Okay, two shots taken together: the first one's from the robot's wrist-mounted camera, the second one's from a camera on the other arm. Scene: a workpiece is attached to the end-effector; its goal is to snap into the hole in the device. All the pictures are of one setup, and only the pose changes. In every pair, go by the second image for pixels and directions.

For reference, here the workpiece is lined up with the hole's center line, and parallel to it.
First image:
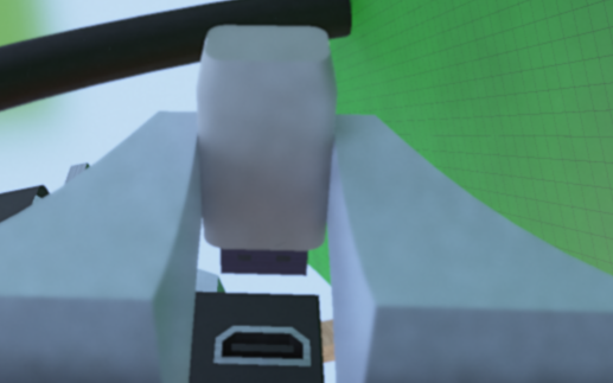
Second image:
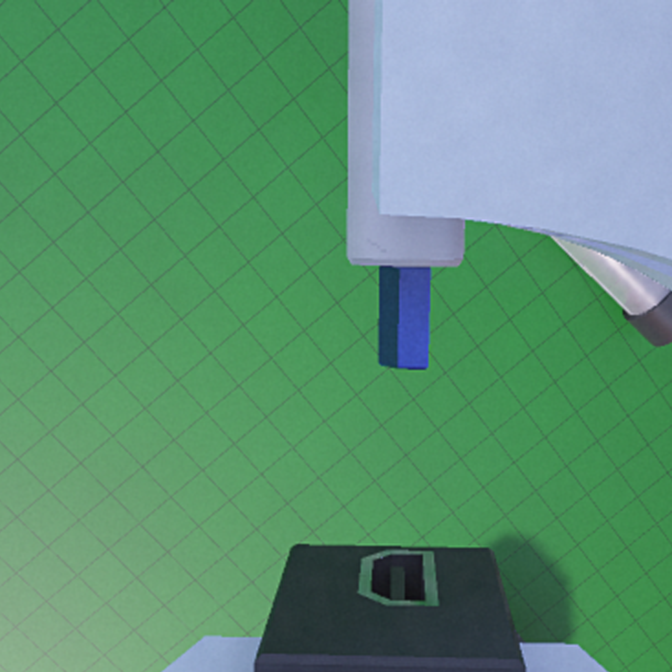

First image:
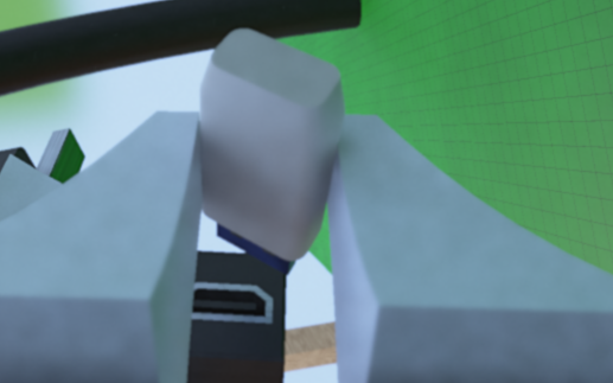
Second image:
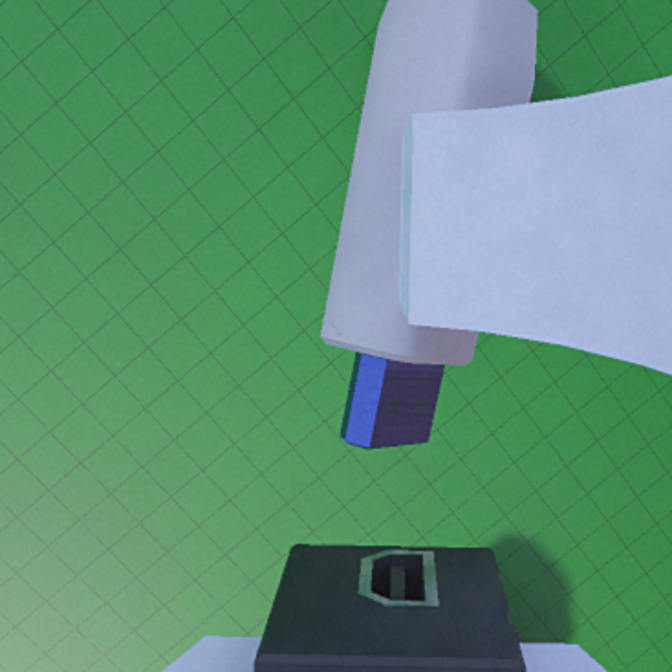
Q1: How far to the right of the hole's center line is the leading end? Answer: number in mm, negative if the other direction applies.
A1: -2.0
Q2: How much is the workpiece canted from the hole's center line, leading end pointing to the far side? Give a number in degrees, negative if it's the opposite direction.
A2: -3
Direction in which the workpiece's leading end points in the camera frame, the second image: [-0.20, 0.95, 0.24]

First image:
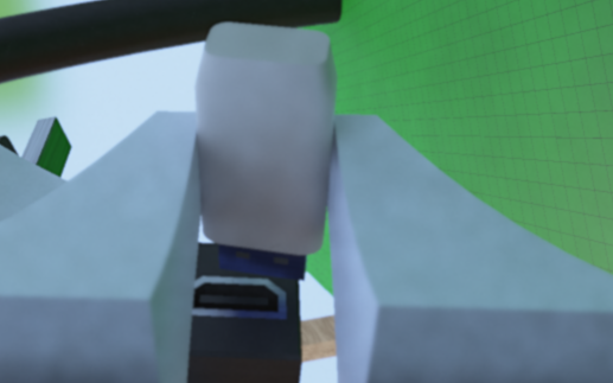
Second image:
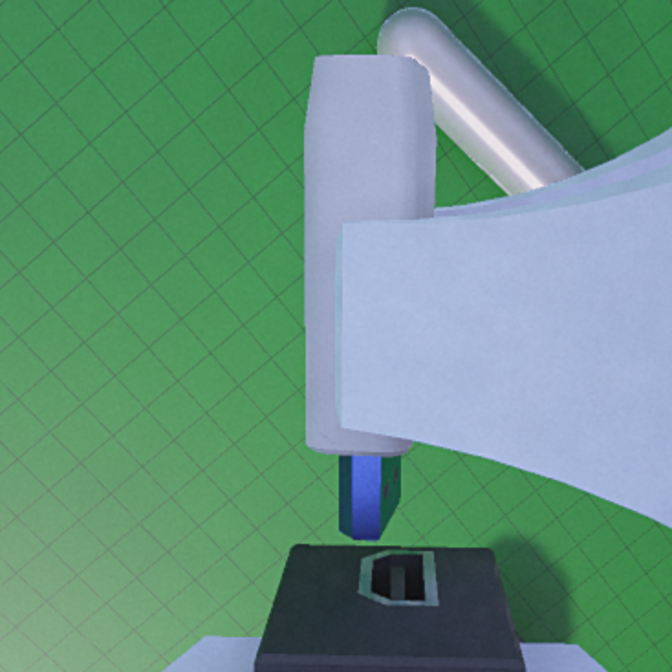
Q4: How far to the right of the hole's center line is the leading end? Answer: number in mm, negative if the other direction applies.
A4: -3.0
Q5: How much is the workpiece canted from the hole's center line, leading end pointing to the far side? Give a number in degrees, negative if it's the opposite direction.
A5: 1
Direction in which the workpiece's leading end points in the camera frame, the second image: [-0.01, 0.95, 0.32]

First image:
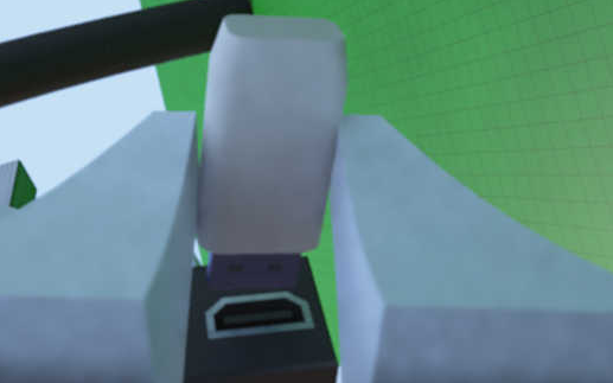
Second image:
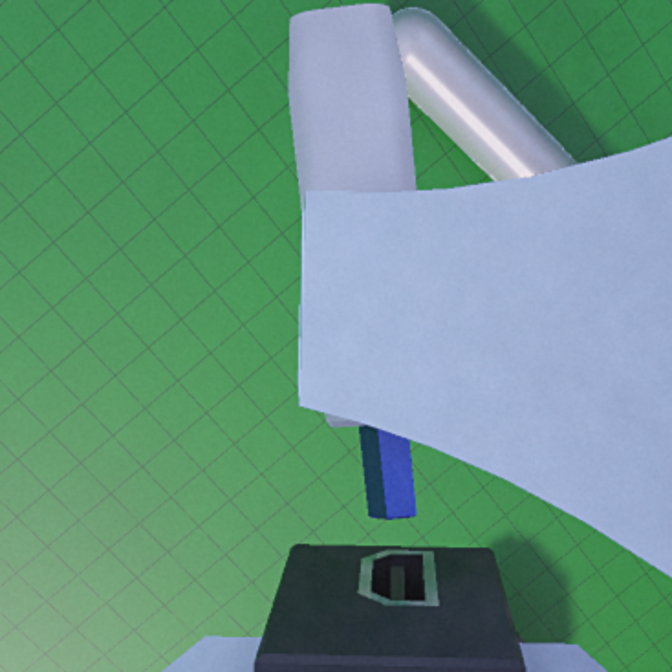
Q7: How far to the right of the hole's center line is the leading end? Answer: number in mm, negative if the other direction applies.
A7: -0.6
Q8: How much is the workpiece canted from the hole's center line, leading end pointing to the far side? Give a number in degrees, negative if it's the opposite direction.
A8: -6
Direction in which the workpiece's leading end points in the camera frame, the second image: [0.11, 0.98, 0.19]

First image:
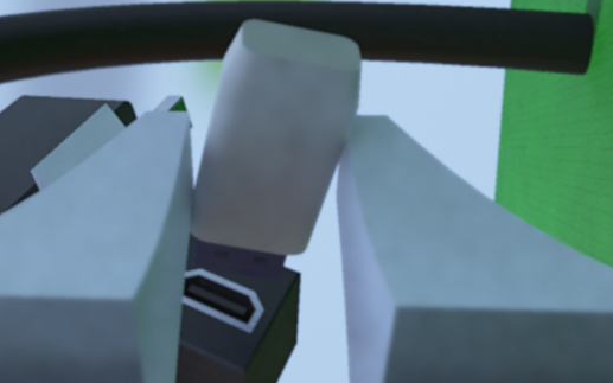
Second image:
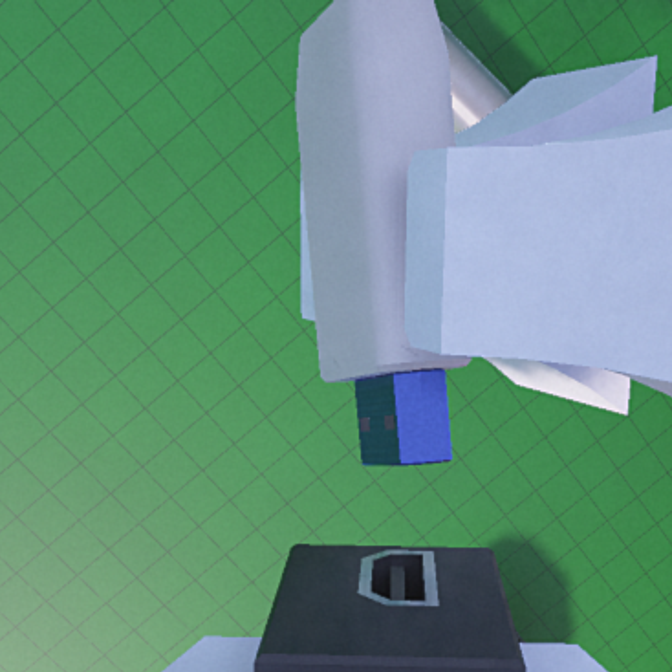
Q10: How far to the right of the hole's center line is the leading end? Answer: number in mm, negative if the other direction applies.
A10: 0.0
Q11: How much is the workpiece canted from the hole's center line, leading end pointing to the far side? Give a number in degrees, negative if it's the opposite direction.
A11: -10
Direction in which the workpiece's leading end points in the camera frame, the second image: [0.09, 0.99, 0.12]

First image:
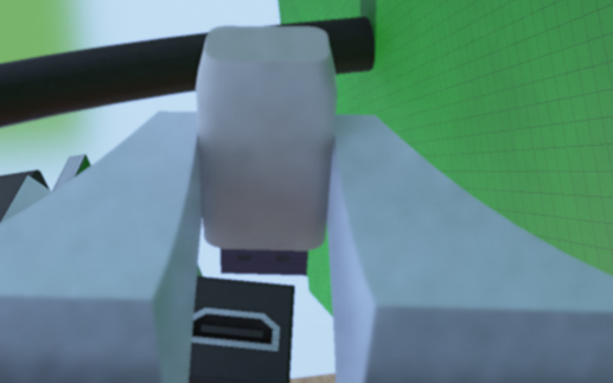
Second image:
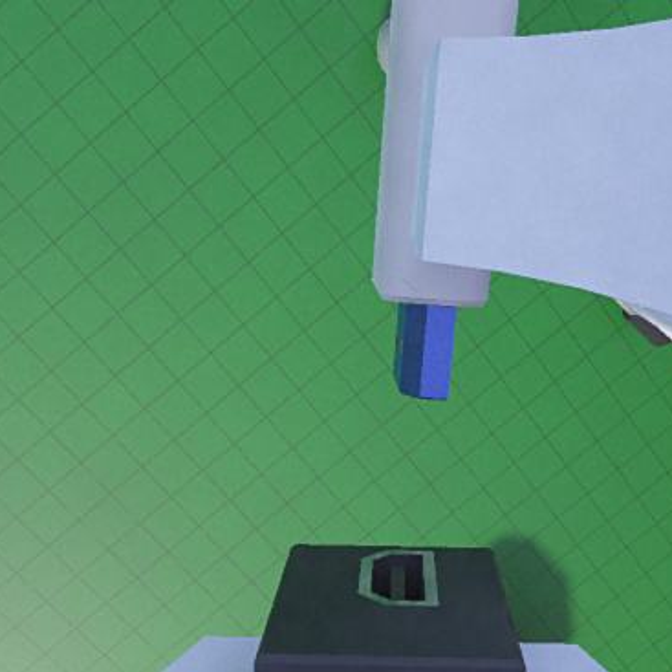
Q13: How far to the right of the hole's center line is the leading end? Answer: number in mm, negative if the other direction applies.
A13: 1.6
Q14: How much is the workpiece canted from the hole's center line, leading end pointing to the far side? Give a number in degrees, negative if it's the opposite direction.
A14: 1
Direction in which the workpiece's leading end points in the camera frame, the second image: [-0.07, 0.95, 0.31]
